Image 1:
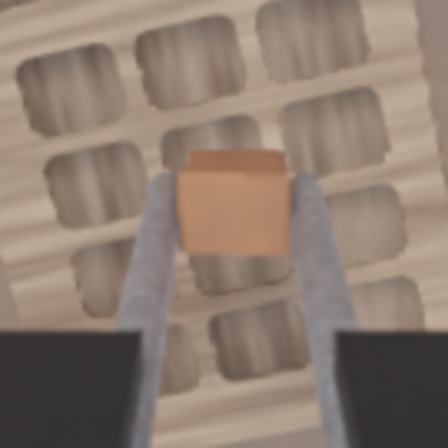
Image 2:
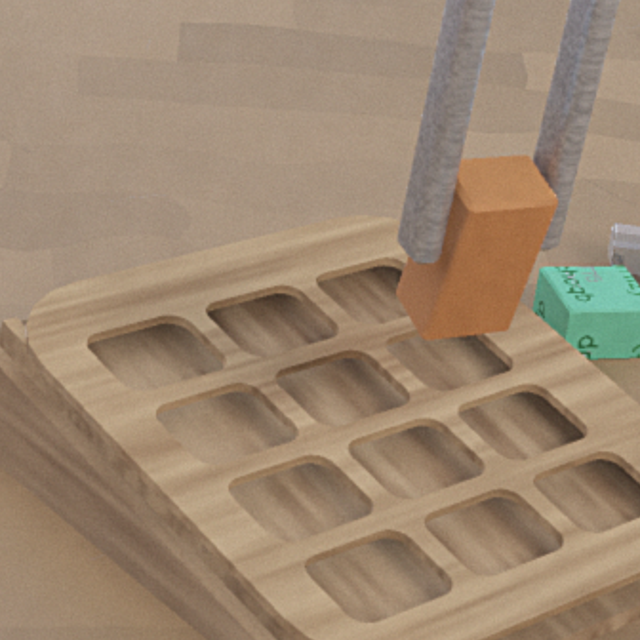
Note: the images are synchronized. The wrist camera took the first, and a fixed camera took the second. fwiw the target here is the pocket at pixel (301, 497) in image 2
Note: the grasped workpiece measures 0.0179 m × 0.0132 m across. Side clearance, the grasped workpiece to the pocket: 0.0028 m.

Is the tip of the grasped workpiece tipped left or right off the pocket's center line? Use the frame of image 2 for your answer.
left
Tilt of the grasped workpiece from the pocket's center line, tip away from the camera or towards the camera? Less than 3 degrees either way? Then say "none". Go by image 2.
away
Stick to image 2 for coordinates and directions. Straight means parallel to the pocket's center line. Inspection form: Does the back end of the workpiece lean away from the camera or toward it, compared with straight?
The back end leans 6° toward the camera.
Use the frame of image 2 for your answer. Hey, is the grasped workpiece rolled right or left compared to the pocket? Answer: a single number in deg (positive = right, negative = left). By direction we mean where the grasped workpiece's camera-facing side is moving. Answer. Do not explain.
-14
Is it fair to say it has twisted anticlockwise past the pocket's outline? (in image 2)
No
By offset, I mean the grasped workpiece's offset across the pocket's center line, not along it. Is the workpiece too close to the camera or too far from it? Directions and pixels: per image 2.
Too far
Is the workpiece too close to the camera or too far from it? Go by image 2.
Too far
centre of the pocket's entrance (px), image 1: (333,134)
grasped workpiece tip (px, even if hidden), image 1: (236,183)
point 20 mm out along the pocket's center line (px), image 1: (339,156)
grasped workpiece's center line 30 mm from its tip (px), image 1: (234,213)
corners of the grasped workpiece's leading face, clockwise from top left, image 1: (194,153), (279,153), (278,213), (194,212)
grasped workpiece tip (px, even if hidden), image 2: (451,313)
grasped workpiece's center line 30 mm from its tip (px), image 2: (498,186)
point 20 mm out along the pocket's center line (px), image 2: (325,411)
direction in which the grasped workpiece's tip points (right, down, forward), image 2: [-0.32, 0.73, 0.61]
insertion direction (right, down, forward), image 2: [-0.29, 0.80, 0.52]
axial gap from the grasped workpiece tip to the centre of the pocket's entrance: 39.2 mm
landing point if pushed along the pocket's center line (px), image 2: (400,481)
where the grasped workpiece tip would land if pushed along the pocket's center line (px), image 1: (242,136)
